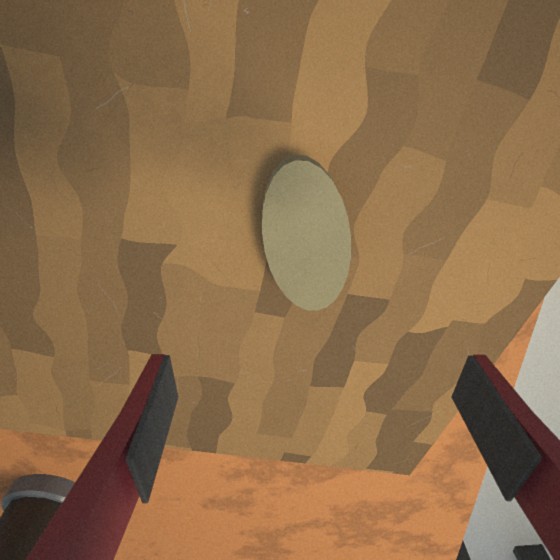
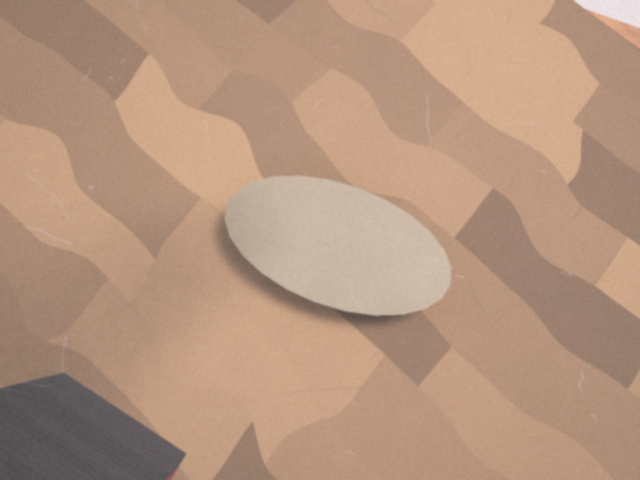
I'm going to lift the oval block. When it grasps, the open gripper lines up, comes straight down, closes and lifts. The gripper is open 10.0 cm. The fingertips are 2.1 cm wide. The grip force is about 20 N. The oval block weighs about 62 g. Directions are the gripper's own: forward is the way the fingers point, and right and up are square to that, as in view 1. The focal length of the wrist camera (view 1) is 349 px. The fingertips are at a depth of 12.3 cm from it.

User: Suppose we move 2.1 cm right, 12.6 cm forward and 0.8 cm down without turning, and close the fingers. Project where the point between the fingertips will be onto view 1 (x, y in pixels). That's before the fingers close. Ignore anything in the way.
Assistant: (328, 240)

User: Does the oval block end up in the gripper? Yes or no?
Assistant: Yes

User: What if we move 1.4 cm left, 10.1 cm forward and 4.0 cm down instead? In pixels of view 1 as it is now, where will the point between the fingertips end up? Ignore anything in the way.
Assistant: (275, 300)

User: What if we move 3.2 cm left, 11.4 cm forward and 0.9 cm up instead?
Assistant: (246, 222)

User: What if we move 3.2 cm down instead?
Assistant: (312, 431)

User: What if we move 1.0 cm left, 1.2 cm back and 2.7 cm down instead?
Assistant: (289, 454)

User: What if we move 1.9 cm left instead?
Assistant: (264, 376)

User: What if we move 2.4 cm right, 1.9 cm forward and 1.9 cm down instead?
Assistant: (365, 374)

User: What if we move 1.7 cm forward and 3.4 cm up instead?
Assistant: (319, 268)

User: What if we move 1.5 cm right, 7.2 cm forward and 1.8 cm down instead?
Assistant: (328, 299)
